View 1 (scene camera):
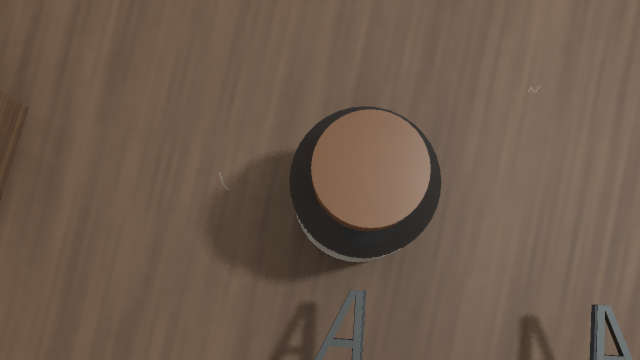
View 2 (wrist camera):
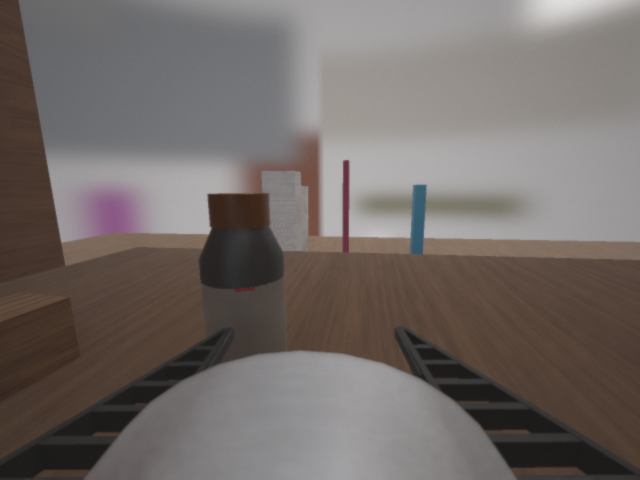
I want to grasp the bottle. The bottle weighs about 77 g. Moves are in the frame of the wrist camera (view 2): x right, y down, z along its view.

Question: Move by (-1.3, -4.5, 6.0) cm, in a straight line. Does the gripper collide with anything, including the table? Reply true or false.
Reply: true
